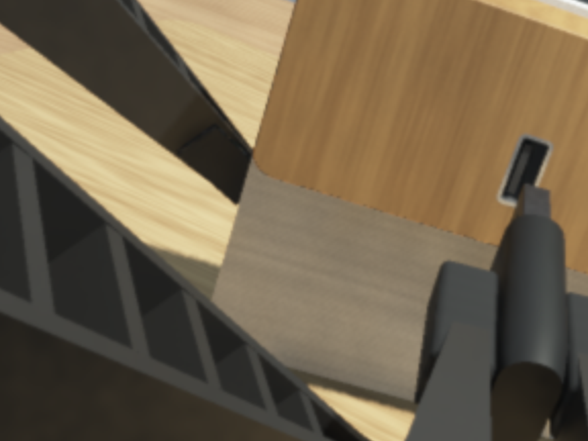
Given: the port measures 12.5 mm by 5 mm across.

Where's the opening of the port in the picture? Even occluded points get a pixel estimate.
(524, 172)

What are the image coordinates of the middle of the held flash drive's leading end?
(526, 215)

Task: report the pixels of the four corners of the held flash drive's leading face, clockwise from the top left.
(524, 182), (551, 189), (528, 247), (502, 240)

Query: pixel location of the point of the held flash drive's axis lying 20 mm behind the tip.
(523, 293)

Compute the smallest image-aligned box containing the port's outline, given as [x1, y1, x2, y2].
[499, 136, 550, 207]

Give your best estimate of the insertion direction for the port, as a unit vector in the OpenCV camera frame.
[-0.05, -0.35, 0.93]

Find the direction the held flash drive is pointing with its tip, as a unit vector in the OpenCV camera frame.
[0.02, -0.50, 0.87]

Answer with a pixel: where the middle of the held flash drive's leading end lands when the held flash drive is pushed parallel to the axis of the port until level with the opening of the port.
(521, 179)

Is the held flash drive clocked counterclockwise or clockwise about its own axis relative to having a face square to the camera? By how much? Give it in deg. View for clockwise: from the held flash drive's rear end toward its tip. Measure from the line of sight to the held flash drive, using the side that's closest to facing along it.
16 degrees clockwise

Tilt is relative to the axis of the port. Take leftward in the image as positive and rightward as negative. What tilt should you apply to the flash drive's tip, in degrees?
5°

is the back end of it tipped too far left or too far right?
left

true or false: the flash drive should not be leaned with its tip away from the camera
false

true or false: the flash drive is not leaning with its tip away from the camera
true

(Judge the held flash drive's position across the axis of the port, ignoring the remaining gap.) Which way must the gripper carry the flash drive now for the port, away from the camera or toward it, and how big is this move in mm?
Toward the camera, 1.4 mm.
